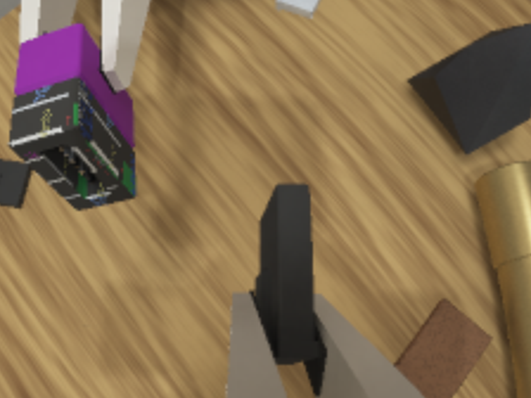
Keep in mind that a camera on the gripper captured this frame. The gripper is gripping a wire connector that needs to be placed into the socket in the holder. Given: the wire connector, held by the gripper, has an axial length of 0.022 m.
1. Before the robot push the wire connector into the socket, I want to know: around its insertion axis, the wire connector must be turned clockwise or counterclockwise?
Counterclockwise
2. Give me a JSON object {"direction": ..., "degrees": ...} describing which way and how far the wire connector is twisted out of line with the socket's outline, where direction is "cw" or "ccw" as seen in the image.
{"direction": "cw", "degrees": 17}
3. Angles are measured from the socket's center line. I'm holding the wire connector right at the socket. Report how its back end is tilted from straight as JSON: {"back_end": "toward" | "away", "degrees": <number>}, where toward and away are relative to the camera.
{"back_end": "away", "degrees": 9}
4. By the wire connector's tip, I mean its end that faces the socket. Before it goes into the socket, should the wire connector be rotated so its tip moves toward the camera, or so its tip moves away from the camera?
It should be rotated so its tip moves away from the camera.
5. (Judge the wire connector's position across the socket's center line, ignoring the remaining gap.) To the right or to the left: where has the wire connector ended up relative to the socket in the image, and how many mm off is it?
To the right, 31 mm
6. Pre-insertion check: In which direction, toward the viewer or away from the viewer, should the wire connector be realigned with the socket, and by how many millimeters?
Away from the viewer, 10 mm
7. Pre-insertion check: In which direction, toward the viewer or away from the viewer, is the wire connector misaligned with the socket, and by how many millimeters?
Toward the viewer, 10 mm
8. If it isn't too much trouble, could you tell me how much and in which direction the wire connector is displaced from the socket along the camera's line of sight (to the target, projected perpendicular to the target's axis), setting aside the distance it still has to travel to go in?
10 mm toward the camera
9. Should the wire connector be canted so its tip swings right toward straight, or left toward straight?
Left
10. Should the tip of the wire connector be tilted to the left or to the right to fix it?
The tip should be tilted to the left.
